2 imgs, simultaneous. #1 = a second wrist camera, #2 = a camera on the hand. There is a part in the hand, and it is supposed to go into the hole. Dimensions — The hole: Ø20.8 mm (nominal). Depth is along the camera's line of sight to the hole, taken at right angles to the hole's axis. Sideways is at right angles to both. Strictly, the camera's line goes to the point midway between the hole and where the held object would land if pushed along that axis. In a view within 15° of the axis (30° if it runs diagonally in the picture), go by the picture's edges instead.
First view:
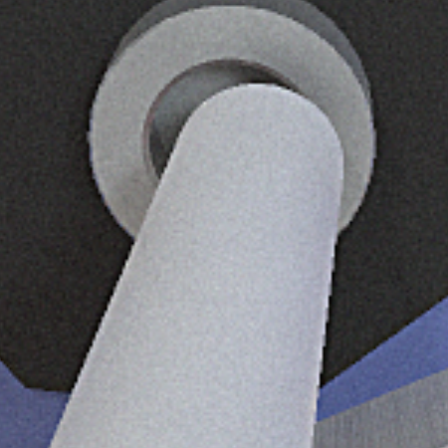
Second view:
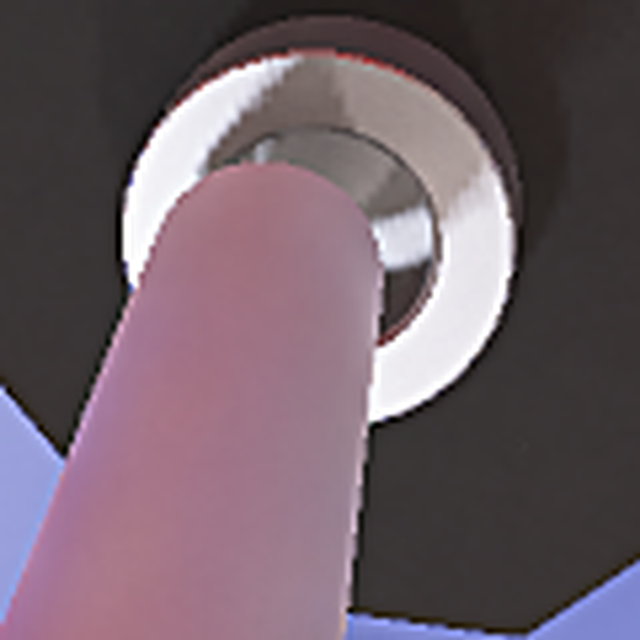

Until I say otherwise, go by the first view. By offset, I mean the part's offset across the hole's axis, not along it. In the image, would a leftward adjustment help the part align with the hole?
Yes

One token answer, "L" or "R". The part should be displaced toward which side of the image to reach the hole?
L

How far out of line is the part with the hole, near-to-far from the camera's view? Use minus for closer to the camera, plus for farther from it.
-0.7 mm

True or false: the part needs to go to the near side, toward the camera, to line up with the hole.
False

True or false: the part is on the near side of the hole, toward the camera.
True

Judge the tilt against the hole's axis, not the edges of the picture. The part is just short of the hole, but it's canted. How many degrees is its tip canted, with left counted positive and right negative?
-2°

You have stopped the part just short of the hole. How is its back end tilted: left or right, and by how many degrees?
Left, 2°

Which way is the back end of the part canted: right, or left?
It's canted left.
